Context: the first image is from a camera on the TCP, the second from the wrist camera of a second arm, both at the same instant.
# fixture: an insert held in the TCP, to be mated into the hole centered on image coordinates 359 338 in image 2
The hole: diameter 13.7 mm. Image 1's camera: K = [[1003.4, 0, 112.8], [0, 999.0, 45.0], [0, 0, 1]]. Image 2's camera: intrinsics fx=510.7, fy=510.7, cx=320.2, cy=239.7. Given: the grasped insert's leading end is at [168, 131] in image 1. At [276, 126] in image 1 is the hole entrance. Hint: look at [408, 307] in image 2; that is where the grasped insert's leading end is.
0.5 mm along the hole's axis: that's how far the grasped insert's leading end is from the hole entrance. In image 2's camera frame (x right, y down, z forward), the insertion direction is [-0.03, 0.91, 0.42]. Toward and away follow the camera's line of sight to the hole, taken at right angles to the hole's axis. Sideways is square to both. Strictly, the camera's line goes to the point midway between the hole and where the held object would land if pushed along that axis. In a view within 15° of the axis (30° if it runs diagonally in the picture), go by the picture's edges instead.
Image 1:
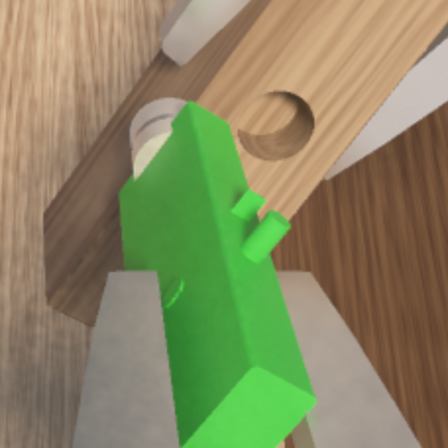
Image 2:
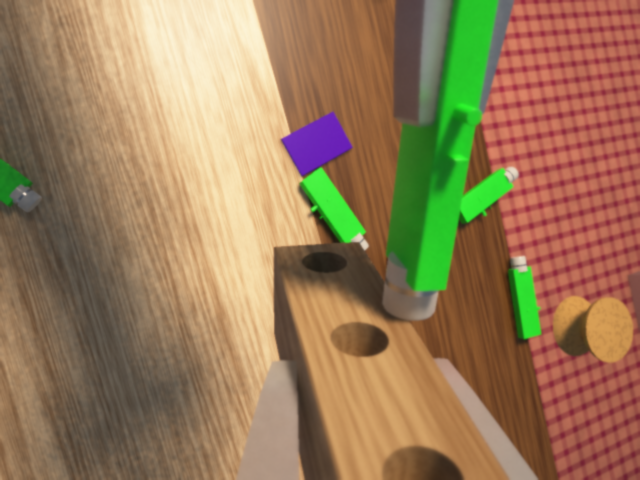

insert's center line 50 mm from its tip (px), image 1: [200, 308]
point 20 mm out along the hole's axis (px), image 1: [305, 182]
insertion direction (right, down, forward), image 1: [-0.08, -0.36, 0.93]
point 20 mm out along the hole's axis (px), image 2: [365, 262]
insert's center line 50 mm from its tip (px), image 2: [438, 108]
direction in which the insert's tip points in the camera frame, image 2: [-0.07, 0.92, 0.39]
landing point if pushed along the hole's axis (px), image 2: [408, 308]
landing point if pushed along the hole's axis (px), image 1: [167, 130]

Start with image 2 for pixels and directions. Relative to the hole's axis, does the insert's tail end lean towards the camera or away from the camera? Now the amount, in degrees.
away, 2°

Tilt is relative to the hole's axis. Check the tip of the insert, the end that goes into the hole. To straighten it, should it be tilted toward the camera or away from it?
Away from it

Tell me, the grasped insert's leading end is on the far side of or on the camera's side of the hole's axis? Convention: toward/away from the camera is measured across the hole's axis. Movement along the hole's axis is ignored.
far side

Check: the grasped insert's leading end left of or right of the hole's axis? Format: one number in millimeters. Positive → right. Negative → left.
10.9

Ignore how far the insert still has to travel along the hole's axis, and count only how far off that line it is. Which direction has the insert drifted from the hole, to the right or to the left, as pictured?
It has drifted to the right.

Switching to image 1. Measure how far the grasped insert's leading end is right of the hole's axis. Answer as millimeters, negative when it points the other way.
-17.6

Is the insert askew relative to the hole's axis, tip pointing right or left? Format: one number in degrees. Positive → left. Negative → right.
-3
